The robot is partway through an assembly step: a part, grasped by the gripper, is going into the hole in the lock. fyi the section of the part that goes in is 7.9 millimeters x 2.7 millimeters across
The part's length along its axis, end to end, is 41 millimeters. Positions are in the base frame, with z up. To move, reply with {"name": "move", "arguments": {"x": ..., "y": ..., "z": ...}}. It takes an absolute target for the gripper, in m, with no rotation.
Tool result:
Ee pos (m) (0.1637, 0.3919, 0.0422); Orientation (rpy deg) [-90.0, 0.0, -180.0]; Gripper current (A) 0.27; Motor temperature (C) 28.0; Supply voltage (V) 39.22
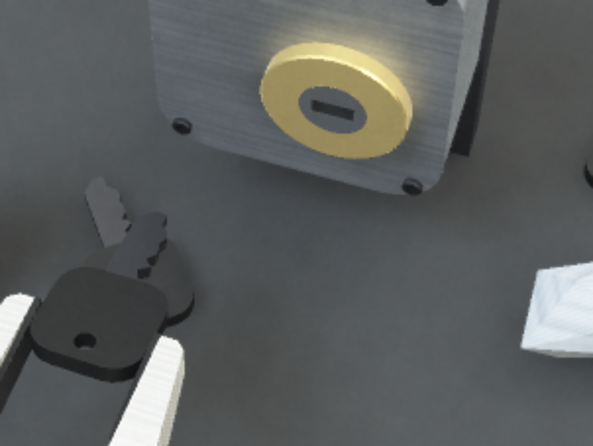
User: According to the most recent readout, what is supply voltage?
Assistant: 39.22 V
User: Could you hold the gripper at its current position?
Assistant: {"name": "move", "arguments": {"x": 0.1637, "y": 0.3919, "z": 0.0422}}
